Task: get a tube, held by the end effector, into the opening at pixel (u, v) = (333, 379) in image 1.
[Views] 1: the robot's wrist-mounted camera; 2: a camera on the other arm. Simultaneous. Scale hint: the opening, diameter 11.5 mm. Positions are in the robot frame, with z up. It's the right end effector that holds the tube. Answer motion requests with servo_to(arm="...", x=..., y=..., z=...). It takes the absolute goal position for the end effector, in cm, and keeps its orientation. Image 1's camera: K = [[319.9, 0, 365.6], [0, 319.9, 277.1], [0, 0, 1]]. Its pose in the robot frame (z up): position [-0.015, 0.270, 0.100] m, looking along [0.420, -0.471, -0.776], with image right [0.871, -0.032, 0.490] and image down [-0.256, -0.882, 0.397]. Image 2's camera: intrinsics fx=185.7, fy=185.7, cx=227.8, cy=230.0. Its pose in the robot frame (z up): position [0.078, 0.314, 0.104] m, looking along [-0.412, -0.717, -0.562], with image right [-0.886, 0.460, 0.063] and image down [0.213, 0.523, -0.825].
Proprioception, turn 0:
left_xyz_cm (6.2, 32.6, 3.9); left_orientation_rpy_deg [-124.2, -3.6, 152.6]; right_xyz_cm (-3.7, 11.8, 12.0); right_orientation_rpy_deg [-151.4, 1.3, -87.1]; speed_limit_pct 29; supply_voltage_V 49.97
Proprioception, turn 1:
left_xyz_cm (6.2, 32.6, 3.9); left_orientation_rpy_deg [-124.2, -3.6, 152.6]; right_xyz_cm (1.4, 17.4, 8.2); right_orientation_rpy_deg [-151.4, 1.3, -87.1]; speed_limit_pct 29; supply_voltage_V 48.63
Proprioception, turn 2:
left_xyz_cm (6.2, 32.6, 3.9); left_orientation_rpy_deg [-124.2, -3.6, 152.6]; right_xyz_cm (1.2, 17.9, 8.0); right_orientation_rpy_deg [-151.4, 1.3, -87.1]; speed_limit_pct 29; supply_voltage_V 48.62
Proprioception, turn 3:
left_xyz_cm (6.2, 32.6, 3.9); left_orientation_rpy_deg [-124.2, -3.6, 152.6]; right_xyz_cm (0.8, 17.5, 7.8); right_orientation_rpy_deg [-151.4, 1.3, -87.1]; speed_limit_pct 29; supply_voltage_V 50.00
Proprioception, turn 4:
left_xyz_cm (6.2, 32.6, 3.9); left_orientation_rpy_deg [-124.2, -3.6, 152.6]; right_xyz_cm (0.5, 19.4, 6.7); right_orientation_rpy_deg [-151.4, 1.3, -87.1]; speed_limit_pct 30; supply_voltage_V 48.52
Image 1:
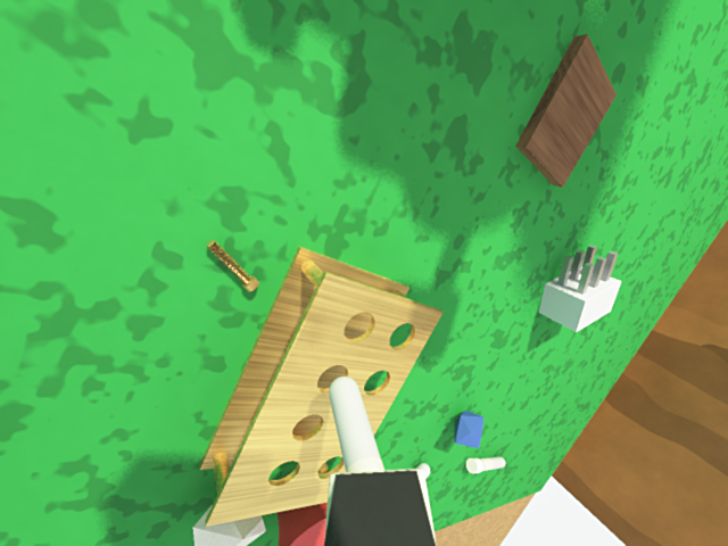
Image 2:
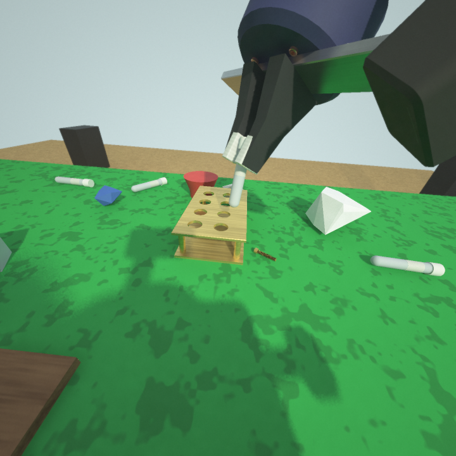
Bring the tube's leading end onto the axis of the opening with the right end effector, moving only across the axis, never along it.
servo_to(arm="right", x=0.7, y=18.3, z=6.7)

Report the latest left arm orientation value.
[-124.2, -3.6, 152.6]

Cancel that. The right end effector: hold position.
servo_to(arm="right", x=0.5, y=19.4, z=6.7)
